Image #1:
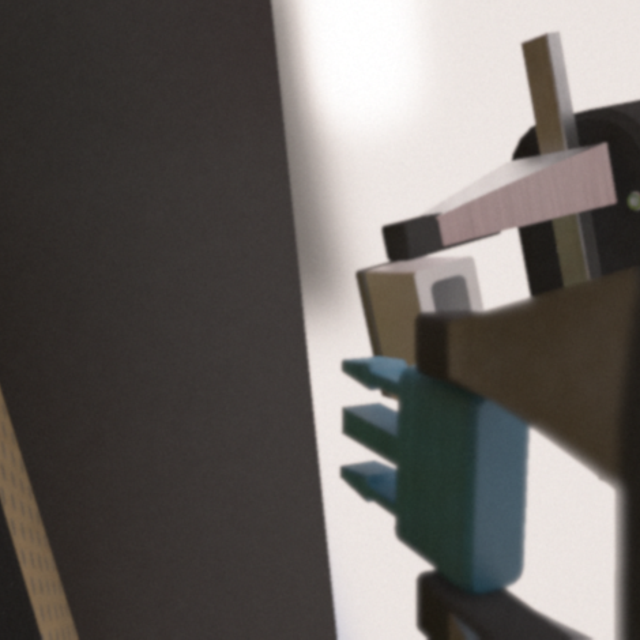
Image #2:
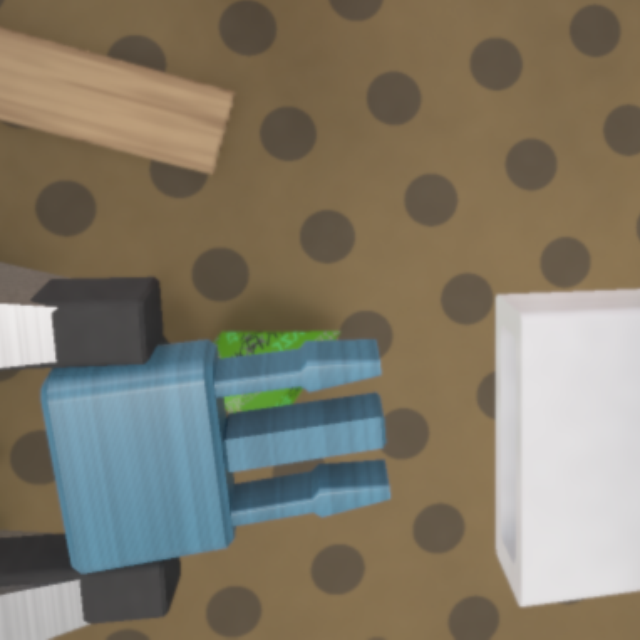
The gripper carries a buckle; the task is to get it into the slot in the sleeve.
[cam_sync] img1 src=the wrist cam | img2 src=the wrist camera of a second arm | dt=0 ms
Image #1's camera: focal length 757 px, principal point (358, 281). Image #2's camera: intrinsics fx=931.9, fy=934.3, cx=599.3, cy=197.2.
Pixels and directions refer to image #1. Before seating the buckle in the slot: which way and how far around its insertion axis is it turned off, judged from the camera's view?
clockwise 13°
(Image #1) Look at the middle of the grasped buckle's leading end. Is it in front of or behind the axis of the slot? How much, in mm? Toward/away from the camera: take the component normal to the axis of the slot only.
in front, 25.8 mm
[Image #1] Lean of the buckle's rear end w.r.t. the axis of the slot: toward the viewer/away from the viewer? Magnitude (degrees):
away, 2°
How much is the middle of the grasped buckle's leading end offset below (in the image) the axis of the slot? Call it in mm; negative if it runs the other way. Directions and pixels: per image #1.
20.5
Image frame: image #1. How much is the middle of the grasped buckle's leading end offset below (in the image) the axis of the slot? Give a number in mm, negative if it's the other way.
20.5
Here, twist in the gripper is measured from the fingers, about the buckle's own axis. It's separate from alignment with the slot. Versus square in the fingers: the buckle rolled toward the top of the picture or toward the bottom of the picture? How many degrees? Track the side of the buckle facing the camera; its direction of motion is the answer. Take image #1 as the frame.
0°
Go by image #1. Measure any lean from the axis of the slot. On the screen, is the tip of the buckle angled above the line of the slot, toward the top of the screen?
Yes
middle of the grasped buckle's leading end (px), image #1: (359, 417)
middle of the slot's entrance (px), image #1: (458, 336)
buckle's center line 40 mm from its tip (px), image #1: (493, 489)
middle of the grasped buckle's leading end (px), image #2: (383, 419)
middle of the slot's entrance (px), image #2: (507, 442)
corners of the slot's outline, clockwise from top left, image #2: (500, 323), (515, 337), (515, 569), (500, 537)
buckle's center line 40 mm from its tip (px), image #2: (79, 464)
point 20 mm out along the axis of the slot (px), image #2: (329, 457)
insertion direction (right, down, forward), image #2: [0.96, -0.01, 0.29]
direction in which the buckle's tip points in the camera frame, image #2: [0.95, -0.08, 0.29]
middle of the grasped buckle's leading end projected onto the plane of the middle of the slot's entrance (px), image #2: (466, 412)
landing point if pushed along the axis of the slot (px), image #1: (331, 405)
